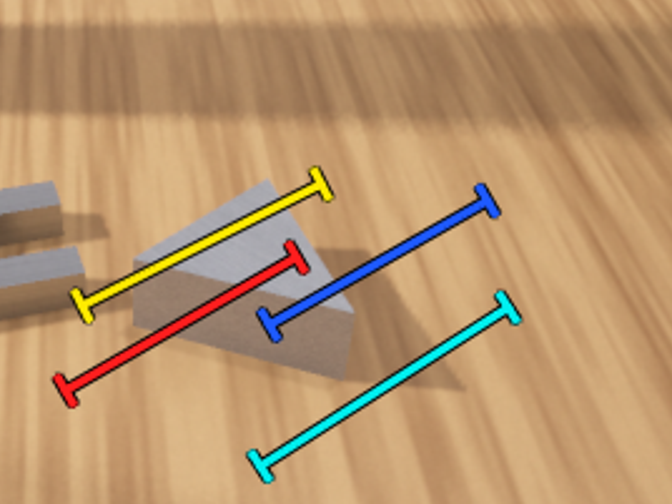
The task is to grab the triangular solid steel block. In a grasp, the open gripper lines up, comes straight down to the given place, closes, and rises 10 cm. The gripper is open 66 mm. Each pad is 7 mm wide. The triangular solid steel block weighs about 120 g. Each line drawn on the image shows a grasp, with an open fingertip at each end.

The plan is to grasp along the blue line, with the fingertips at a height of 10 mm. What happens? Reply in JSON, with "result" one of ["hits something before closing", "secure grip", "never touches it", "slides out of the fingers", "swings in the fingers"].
{"result": "hits something before closing"}
